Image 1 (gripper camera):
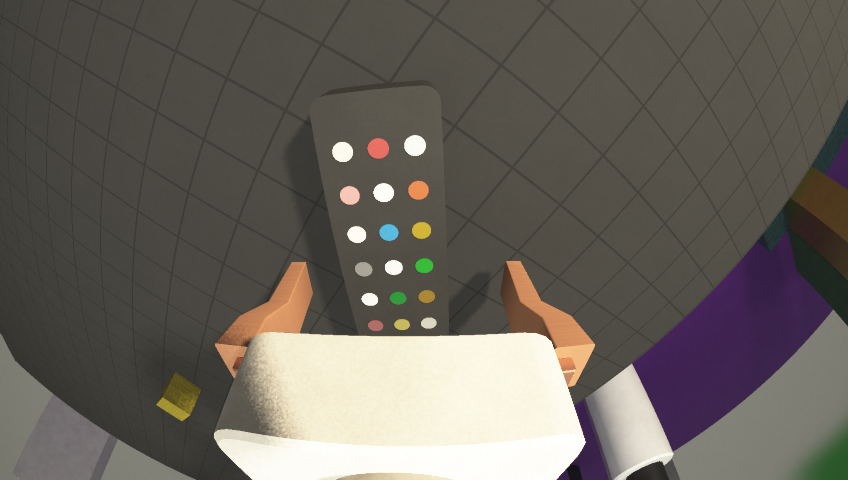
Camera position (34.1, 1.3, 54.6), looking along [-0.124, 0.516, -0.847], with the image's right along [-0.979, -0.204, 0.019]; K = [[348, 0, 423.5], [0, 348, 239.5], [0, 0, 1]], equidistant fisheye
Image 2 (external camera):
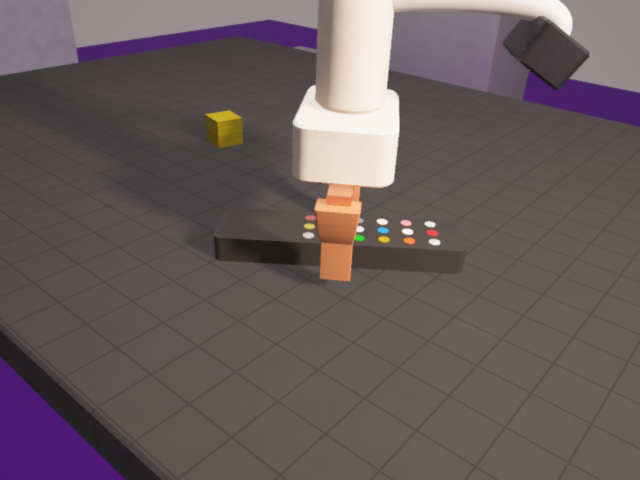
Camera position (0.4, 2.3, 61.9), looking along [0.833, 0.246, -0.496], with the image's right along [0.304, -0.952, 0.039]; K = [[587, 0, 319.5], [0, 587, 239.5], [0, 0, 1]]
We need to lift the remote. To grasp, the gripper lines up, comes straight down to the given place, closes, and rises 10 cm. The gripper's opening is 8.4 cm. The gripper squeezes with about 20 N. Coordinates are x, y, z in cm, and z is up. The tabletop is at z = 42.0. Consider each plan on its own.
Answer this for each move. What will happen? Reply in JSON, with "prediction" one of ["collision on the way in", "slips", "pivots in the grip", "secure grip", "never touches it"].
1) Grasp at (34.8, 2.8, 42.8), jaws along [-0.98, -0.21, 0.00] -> {"prediction": "secure grip"}
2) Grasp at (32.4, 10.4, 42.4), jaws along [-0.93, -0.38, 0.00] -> {"prediction": "secure grip"}
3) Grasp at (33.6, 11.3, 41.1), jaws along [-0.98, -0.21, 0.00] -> {"prediction": "collision on the way in"}
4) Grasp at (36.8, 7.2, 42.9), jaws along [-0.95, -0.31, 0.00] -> {"prediction": "collision on the way in"}
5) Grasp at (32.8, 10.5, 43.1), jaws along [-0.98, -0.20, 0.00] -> {"prediction": "secure grip"}
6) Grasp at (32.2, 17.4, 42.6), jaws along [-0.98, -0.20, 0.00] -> {"prediction": "secure grip"}
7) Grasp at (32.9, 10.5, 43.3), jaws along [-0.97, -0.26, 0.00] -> {"prediction": "secure grip"}
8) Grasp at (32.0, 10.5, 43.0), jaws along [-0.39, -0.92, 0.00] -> {"prediction": "collision on the way in"}
